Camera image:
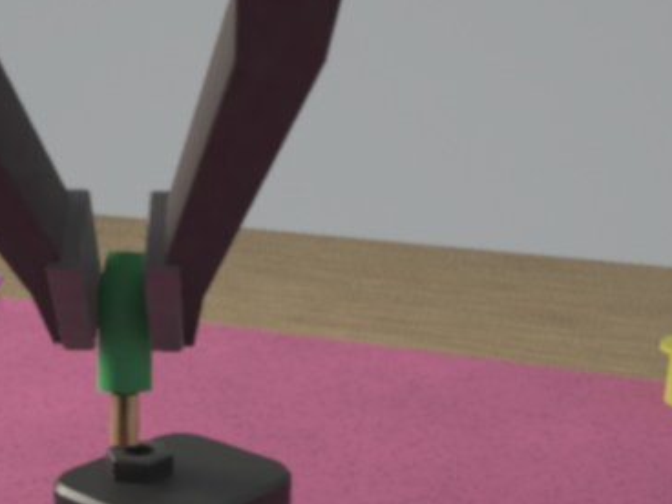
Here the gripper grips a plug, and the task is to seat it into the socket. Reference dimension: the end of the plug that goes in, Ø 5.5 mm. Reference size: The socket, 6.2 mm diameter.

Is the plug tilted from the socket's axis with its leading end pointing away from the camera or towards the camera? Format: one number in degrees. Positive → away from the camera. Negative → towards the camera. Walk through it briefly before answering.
If it were straight, the plug would be seen about 68° from end-on
It's seen about 81° from end-on
Its top leans 81 - 68 = 13° away from the camera, so its leading end points towards the camera
Answer: -13
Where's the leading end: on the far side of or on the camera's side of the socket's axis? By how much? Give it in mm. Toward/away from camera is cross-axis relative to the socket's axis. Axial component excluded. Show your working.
Leading end at (124, 448), socket at (139, 450)
Gap along the axis ≈ 0.6 mm
Pushed straight in, it lands at (124, 450)
Its miss has a component of 0.4 px towards the camera
Scale that way ≈ 1.97 px/mm
Offset = 0.4 / 1.97 = 0.2 mm
Answer: 0.2 mm to the camera's side
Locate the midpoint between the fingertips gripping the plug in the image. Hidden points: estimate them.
(126, 313)
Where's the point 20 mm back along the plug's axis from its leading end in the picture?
(125, 342)
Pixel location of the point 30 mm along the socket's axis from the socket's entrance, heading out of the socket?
(138, 296)
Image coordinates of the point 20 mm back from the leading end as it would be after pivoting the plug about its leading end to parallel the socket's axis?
(123, 346)
